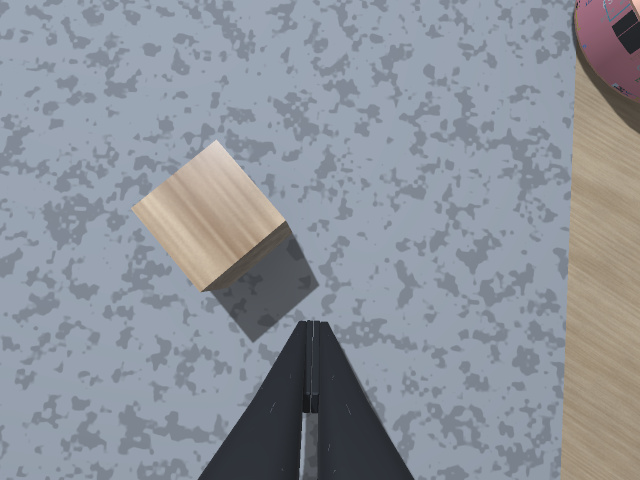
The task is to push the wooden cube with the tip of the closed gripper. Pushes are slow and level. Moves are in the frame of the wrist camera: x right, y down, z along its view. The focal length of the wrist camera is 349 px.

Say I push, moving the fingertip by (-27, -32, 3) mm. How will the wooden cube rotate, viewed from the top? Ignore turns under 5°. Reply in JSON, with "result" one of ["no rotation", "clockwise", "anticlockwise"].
{"result": "no rotation"}
